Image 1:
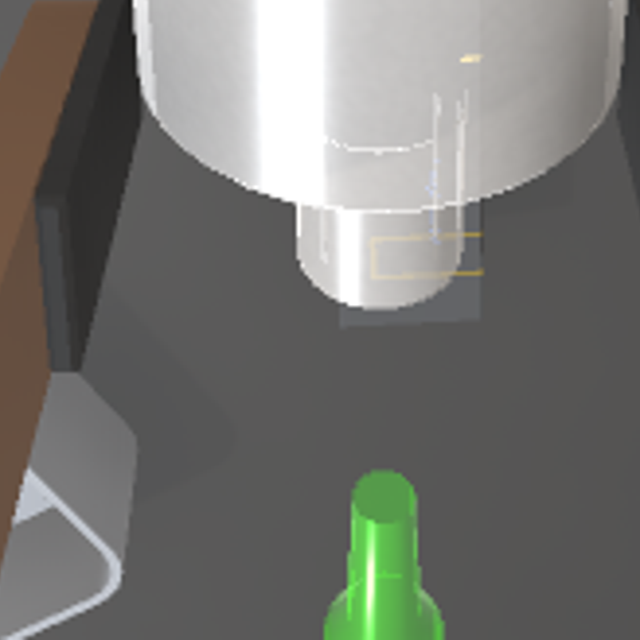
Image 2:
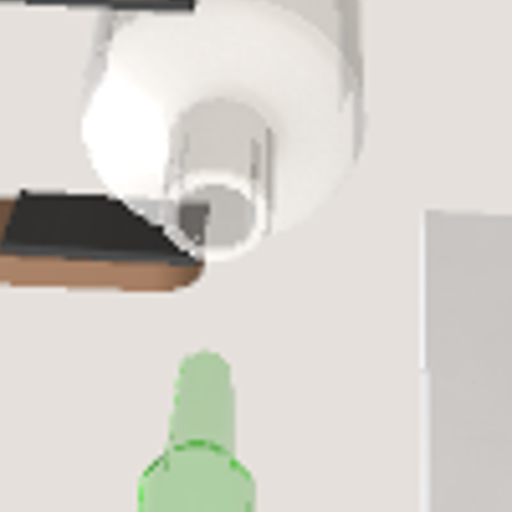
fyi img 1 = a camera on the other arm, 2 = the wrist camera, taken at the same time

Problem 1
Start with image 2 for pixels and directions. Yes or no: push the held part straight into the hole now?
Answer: Yes. It's lined up and straight, so guide it straight in.
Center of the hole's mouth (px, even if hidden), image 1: (379, 251)
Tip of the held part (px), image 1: (384, 496)
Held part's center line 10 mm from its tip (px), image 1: (383, 583)
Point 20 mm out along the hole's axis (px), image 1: (379, 450)
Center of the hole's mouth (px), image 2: (216, 217)
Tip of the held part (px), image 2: (205, 371)
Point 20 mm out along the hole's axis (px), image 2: (207, 339)
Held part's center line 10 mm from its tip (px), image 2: (200, 444)
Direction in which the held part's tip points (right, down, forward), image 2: [0.00, -0.64, 0.77]
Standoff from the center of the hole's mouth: 25 mm
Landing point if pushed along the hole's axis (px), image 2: (216, 214)
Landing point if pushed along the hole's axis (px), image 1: (384, 250)
